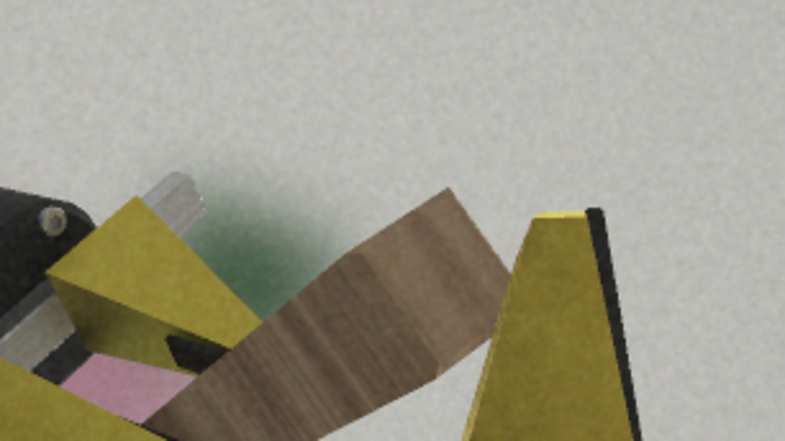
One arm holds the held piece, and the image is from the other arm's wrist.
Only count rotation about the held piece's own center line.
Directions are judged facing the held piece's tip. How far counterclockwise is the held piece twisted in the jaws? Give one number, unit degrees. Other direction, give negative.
-10.6
